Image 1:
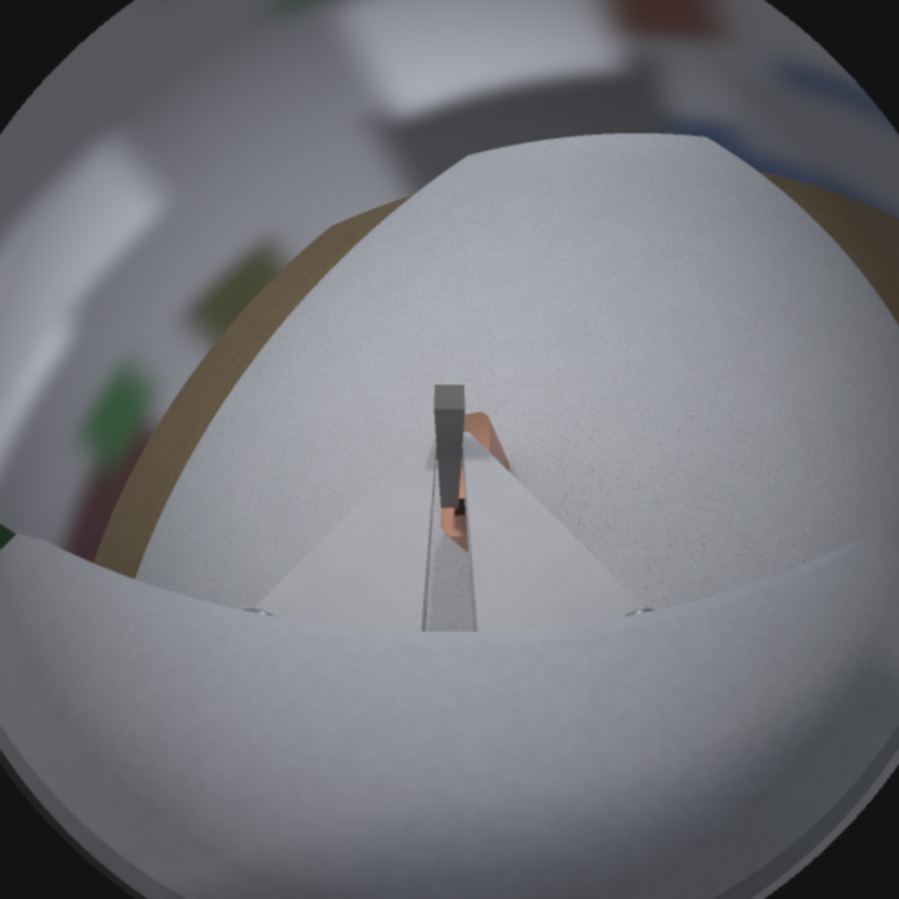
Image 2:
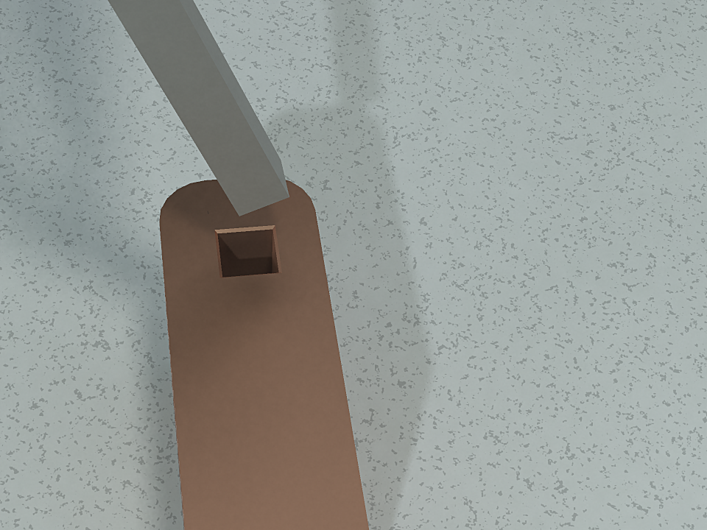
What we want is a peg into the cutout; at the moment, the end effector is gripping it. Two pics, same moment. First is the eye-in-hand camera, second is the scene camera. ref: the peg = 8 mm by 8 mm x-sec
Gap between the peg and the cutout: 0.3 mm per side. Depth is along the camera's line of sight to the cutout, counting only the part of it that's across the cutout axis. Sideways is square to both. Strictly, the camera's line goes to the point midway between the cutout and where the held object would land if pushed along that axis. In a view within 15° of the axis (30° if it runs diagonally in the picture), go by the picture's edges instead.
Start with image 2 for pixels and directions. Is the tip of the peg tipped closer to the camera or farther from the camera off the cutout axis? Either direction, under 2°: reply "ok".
ok
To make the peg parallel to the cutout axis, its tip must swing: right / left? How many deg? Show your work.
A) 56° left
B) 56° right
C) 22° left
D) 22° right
Tip at x=260, y=187
30 mm back along its center line: x=178, y=46
If it were straight, that would be at x=261, y=39
The difference has a component of 83.5 px left
At about 7.57 px/mm, that's 83.5 / 7.57 = 11.0 mm
Its top leans asin(11.0 / 30) = 22° that way, so its tip points right
Answer: C
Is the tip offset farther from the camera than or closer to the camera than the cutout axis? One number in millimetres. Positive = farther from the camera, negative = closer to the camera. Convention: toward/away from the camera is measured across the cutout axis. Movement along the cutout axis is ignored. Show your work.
Image 2: tip at x=260, y=187, cutout at x=247, y=251
Image 1: tip at x=449, y=500, cutout at x=462, y=506
Let g be the gap along the axis, d the offset away from image 2's camera, and s the offset to the right in image 2
s ≈ 1.9 mm
In image 2 it looks 9.4 mm out along the axis: 0.62 g + 0.78 d - 0.01 s = 9.4
In image 1 it looks 6.3 mm out along the axis: 0.51 g - 0.61 d + 0.61 s = 6.3
Solving: g = 12.6 mm, d = 2.1 mm
Answer: 2.1
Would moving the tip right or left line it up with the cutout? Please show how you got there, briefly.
Tip at x=260, y=187, cutout at x=247, y=251
Gap along the axis ≈ 12.6 mm
Pushed straight in, it lands at x=259, y=241
Its miss has a component of 12.0 px right
Scale that way ≈ 6.48 px/mm
Offset = 12.0 / 6.48 = 1.9 mm
Answer: left
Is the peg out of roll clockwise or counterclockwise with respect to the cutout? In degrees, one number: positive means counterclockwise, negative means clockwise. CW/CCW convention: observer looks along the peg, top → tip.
3
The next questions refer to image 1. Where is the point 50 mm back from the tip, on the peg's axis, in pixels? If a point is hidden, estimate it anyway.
x=449, y=446
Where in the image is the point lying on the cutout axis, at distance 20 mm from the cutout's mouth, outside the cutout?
x=448, y=489
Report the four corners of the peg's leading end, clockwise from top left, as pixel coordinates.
x=440, y=492, x=458, y=492, x=458, y=508, x=440, y=508
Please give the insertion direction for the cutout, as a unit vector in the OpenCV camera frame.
[0.36, 0.52, 0.77]
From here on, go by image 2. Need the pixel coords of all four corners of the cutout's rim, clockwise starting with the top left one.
x=217, y=231, x=272, y=227, x=278, y=271, x=222, y=275
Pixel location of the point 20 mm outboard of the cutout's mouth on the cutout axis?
x=247, y=164
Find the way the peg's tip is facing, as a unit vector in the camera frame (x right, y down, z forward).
[0.32, 0.59, 0.74]
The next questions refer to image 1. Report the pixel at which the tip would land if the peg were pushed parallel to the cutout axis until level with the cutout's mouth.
x=458, y=510
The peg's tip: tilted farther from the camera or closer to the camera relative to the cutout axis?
farther
